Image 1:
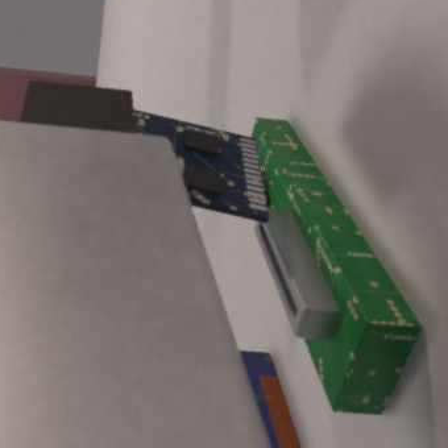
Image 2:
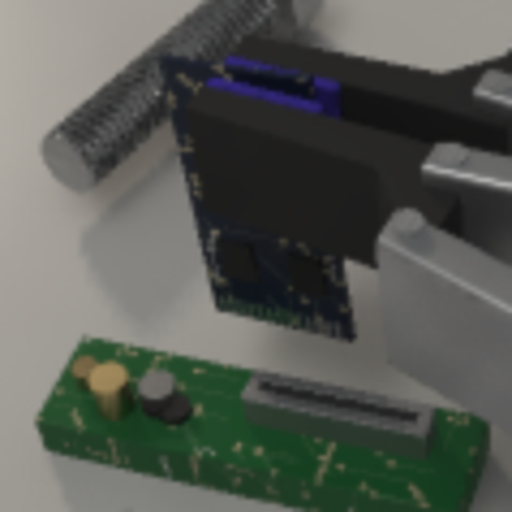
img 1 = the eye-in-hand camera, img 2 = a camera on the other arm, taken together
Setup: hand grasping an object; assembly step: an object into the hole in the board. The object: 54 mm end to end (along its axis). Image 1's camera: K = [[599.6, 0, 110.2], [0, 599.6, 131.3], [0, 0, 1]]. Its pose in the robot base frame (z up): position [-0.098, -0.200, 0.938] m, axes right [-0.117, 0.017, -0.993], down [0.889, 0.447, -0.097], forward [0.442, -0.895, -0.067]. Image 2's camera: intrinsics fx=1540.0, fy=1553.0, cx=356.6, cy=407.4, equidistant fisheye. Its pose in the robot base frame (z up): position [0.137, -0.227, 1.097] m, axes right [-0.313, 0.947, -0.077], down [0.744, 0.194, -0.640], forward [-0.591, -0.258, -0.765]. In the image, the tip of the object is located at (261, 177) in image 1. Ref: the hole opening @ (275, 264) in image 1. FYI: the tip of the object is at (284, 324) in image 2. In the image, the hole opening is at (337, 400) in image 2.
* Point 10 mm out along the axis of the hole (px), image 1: (228, 260)
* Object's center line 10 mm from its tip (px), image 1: (217, 167)
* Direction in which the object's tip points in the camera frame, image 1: [0.97, 0.23, 0.03]
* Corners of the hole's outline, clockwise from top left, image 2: (262, 380), (419, 412), (415, 422), (258, 389)
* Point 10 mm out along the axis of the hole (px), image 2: (332, 362)
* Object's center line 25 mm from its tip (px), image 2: (262, 211)
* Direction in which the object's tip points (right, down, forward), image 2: [0.13, 0.73, 0.67]
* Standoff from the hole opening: 2.5 mm
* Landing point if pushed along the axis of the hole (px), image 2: (286, 333)
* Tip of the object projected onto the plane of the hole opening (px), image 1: (272, 178)
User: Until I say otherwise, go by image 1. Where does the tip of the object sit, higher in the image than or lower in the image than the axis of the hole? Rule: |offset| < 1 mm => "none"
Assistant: Higher
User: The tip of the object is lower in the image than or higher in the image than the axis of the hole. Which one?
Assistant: Higher
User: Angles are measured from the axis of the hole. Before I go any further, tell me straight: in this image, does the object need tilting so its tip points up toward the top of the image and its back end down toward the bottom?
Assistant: Yes
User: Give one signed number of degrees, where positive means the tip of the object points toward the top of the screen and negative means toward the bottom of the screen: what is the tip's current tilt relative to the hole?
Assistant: -7.9
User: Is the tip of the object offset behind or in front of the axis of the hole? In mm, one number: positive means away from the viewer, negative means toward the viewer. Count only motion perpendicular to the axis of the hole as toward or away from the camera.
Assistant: +4.9
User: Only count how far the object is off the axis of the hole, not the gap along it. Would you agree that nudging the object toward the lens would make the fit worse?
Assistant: No
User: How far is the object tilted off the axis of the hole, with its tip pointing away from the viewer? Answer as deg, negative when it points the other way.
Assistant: -0.9
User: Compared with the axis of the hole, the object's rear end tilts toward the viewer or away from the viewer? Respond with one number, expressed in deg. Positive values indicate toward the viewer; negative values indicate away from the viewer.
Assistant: -0.9
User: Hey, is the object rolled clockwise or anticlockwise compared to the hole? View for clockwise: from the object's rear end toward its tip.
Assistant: Clockwise
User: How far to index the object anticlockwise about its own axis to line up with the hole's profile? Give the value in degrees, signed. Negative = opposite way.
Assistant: +8.2
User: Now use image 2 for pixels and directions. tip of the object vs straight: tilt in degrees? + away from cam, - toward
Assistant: -7.7°
